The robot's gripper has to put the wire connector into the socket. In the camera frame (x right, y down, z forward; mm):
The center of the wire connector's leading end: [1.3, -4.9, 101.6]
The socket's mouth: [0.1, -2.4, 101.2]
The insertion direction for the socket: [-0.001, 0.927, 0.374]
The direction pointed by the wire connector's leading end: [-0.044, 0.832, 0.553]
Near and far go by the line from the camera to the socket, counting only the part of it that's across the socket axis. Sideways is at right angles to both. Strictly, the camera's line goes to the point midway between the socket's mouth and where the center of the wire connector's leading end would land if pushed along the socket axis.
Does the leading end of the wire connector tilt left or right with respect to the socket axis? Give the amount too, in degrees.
Left, 3°

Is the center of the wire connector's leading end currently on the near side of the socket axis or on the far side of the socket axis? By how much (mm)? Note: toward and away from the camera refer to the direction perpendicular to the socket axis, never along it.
Far side, 1.3 mm

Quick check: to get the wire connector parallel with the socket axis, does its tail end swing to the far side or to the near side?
Far side

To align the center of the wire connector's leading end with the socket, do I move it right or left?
Left
